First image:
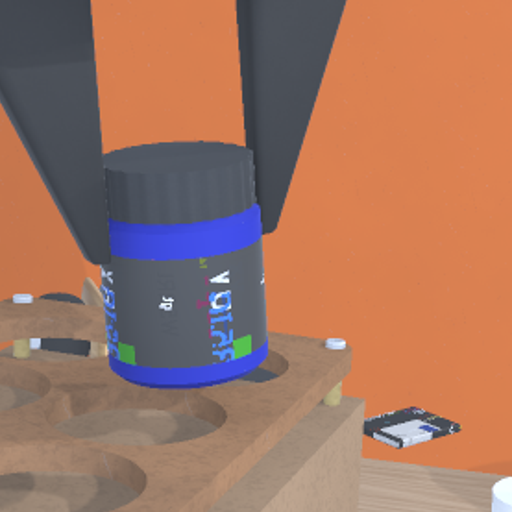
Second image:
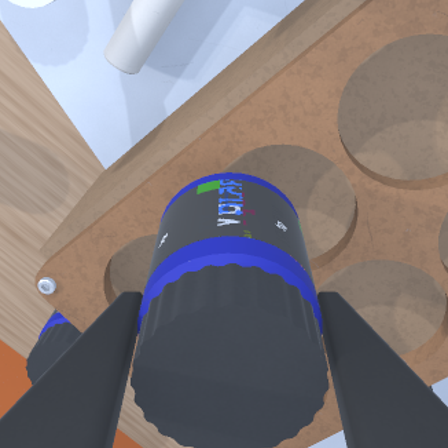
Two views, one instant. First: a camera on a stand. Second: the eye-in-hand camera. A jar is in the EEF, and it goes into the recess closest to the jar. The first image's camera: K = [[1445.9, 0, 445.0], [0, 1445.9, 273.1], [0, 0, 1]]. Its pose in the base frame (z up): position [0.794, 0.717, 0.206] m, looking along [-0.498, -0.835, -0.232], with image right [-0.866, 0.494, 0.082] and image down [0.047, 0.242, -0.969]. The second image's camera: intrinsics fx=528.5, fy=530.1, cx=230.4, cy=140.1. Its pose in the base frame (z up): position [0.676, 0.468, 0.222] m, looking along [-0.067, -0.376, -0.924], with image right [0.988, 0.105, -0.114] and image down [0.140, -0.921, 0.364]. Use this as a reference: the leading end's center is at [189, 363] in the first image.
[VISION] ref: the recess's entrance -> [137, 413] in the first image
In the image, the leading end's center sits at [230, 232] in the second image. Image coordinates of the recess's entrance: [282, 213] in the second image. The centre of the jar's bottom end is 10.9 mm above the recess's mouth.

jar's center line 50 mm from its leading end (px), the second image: [229, 373]
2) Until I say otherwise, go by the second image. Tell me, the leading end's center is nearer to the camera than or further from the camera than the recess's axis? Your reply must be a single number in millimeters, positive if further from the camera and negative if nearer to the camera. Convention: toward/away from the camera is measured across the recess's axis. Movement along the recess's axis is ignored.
+2
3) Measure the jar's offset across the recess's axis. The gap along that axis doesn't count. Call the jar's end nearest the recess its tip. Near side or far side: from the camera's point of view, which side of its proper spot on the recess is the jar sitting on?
Far side
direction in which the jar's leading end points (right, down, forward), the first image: [0.02, 0.96, 0.29]
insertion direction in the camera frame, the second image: [0.11, -0.36, 0.92]
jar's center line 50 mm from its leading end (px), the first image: [175, 167]
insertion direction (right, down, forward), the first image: [-0.08, 0.97, 0.23]
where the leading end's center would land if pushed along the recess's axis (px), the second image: [234, 213]
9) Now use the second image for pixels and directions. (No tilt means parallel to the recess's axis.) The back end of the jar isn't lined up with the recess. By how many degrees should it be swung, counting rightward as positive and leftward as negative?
-7°
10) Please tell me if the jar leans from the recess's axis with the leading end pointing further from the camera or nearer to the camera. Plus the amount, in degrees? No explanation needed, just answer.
0 deg
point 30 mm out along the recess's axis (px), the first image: [141, 295]
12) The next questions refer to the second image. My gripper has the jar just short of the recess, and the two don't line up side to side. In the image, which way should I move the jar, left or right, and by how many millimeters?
Right, 14 mm
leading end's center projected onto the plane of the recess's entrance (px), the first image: [188, 405]
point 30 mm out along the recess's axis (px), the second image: [279, 274]
